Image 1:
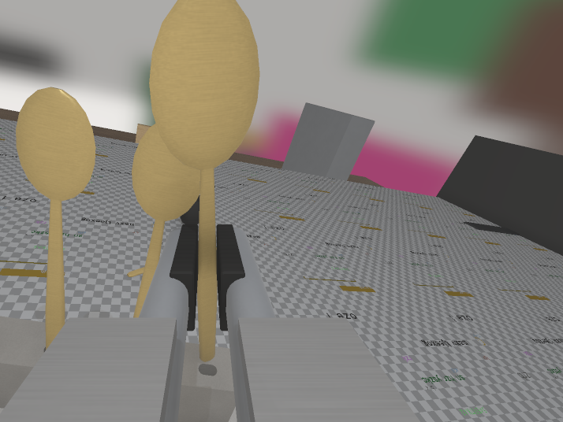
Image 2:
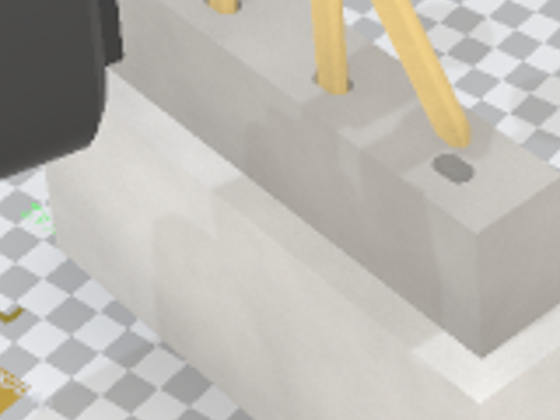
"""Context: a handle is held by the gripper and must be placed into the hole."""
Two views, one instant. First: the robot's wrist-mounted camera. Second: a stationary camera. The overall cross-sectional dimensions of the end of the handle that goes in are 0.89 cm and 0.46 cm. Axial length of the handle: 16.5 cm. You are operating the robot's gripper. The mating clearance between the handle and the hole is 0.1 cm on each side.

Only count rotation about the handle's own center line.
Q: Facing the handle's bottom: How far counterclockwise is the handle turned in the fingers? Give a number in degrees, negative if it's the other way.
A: -18
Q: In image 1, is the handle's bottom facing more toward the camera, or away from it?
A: Away
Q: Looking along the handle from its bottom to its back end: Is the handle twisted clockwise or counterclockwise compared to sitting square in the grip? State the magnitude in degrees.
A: 18° clockwise
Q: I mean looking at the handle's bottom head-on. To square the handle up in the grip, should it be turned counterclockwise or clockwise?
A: Counterclockwise
